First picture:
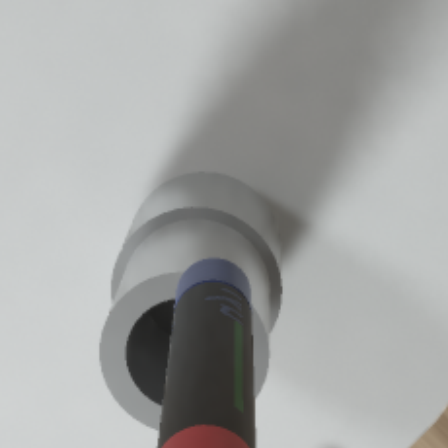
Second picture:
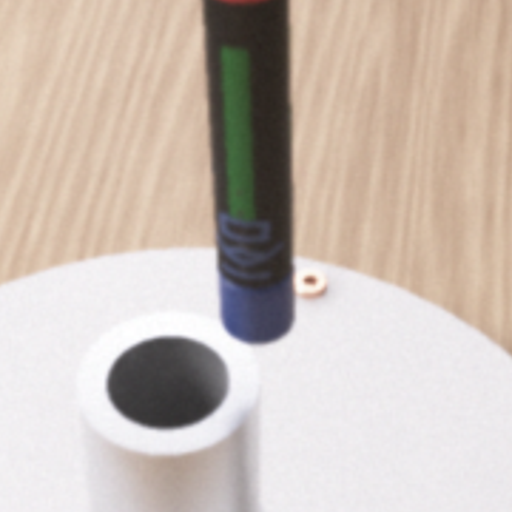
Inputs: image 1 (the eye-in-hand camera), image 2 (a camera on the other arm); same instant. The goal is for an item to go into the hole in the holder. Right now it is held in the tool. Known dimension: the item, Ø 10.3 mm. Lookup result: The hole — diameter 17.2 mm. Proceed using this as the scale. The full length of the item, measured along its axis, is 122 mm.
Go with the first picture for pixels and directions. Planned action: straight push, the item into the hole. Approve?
No. Tilt the item's rear end 2° towards the camera, pivoting on its leading end. Move the item 3 mm left and 12 mm away from the camera. Then slide it straight in.
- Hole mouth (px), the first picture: (184, 355)
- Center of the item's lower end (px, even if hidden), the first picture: (214, 292)
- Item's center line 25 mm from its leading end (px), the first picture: (211, 352)
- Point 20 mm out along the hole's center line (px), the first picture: (175, 399)
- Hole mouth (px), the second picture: (168, 381)
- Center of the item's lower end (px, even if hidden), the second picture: (257, 320)
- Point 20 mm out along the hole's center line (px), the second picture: (162, 278)
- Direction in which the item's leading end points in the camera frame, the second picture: [0.03, 0.75, 0.66]
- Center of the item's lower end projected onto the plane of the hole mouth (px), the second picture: (258, 363)
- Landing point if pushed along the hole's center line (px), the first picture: (216, 276)
